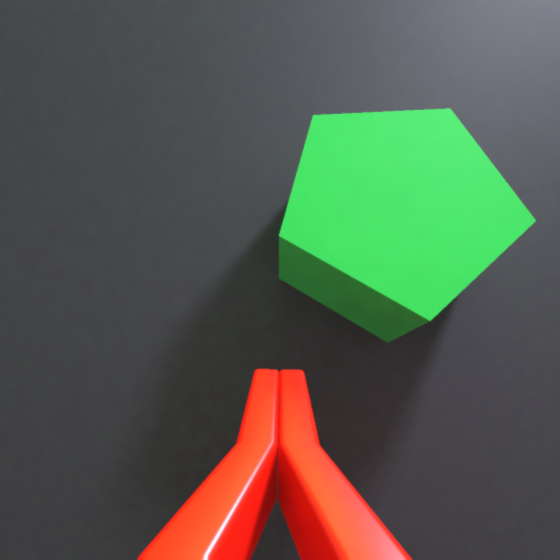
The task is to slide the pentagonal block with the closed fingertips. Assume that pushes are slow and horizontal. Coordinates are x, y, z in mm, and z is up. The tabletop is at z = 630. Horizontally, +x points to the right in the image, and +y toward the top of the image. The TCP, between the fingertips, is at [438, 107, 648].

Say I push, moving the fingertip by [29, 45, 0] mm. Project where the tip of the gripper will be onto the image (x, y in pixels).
[368, 248]

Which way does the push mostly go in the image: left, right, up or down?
up

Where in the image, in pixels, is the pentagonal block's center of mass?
[383, 221]

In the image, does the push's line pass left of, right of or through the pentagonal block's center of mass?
Through it

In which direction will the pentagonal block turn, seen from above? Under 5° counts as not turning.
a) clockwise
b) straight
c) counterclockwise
b

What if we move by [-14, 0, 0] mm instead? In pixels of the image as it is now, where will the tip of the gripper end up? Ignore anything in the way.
[227, 398]

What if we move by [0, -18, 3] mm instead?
[278, 475]
